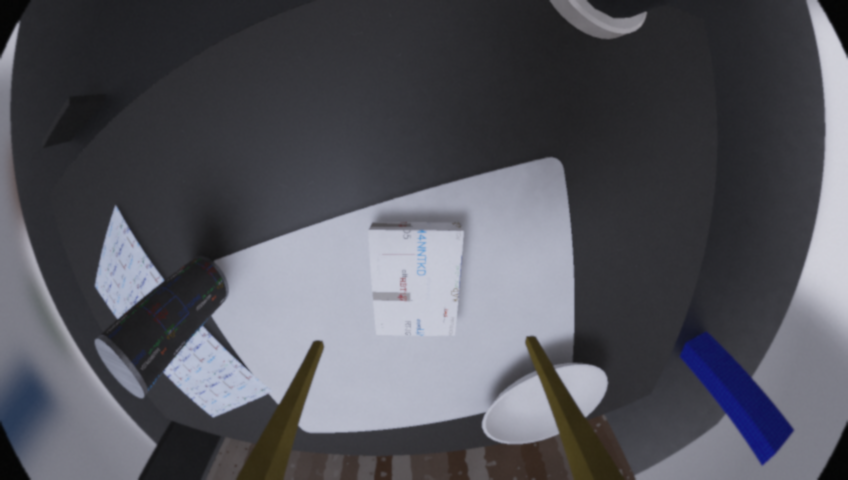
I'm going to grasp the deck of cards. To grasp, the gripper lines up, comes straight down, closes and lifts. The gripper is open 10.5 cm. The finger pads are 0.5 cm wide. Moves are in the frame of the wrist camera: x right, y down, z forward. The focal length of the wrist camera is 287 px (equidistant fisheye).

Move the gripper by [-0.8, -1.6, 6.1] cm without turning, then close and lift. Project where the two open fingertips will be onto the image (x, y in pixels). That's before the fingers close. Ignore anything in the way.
[340, 293] and [486, 290]

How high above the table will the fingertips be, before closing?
2.6 cm

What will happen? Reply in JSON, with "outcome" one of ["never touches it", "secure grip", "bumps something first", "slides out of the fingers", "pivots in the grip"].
{"outcome": "never touches it"}

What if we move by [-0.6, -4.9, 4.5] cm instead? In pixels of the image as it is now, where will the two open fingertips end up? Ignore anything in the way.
[335, 247] and [496, 243]

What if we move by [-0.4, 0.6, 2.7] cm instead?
[333, 338] and [504, 335]

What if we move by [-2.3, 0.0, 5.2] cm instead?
[317, 316] and [467, 315]

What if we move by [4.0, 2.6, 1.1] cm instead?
[402, 381] and [574, 365]
